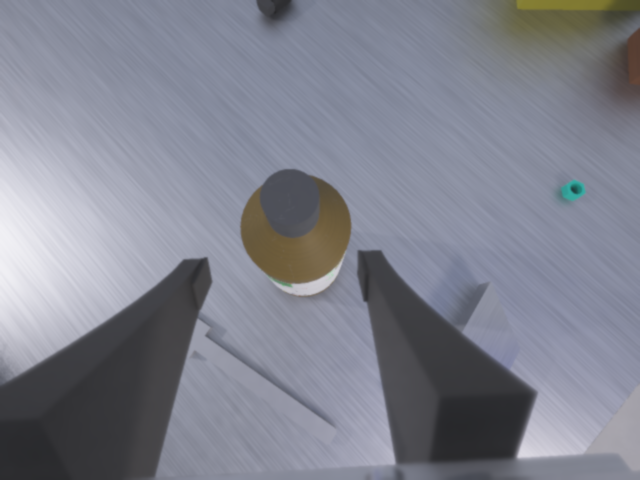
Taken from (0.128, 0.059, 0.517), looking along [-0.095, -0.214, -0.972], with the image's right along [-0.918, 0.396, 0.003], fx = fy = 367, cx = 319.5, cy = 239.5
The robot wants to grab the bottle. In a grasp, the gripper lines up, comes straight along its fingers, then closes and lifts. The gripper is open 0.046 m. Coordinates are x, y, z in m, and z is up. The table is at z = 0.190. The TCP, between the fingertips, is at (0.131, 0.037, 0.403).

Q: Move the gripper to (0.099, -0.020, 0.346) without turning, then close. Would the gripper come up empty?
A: Yes
